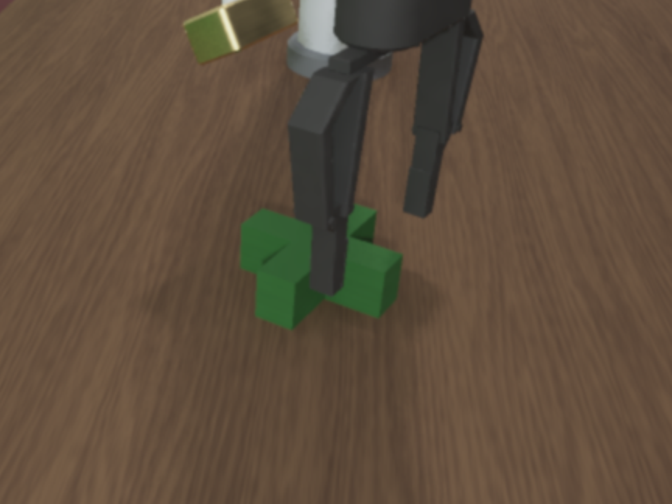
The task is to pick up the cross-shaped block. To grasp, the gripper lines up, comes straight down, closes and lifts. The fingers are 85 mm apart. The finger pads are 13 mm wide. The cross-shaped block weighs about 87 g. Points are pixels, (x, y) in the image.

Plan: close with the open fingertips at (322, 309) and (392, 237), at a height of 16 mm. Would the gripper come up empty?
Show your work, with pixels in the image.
Way in: clear.
The fingers overlap it by 12 mm from their tips.
Width at the pads: 21 mm
Once gripped, the pads press on it head-on.
Weight: about 87 g
Center of mass: (318, 261), 25 mm horizontally from the middle of where it's gripped
The pads can hold that.
Answer: No
